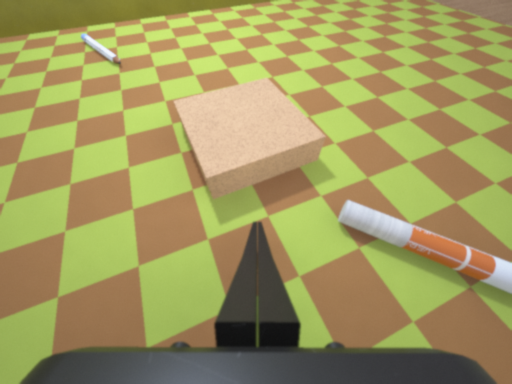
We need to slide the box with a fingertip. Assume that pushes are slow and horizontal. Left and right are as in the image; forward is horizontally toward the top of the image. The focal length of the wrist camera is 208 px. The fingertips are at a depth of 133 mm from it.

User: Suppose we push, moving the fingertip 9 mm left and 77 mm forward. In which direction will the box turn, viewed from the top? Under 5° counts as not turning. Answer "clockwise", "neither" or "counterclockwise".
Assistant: neither

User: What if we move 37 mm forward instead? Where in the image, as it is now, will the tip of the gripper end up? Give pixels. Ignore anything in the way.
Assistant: (257, 185)

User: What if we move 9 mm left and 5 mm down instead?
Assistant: (244, 234)
